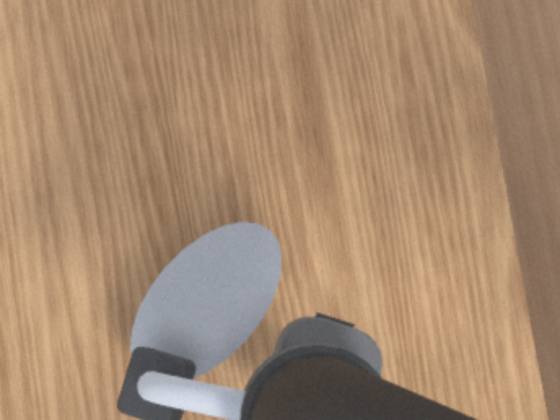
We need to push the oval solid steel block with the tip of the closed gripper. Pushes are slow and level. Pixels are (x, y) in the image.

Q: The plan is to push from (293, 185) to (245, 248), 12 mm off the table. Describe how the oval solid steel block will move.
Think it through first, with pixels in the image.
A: In the image, it goes mostly down.
The center of mass is at (206, 303).
The push's line passes through the center of mass.
Pushing down, through the center of mass, slides it with almost no turn.
Answer: It slides along with almost no turn.
